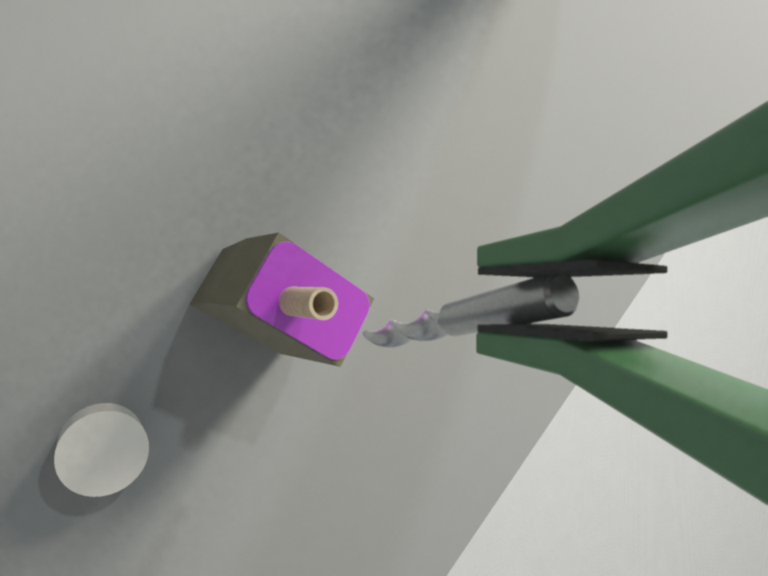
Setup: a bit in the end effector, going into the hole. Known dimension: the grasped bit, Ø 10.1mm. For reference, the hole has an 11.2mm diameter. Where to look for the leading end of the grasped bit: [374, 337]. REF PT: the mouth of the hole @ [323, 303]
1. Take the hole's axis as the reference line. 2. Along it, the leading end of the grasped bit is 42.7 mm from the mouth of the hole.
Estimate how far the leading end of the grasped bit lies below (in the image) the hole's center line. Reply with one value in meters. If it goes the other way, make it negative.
0.0113
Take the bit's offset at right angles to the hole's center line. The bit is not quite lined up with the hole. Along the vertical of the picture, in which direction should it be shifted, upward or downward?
Upward
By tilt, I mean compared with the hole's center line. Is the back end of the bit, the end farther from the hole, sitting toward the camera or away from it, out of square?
Toward the camera
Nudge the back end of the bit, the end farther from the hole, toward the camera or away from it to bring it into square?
Away from it
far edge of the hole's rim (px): [334, 305]
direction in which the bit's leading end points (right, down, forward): [-0.42, 0.18, 0.89]
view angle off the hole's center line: 28 degrees
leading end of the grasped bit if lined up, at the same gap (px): [376, 307]
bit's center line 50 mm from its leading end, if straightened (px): [464, 352]
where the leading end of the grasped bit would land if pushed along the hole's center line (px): [321, 328]
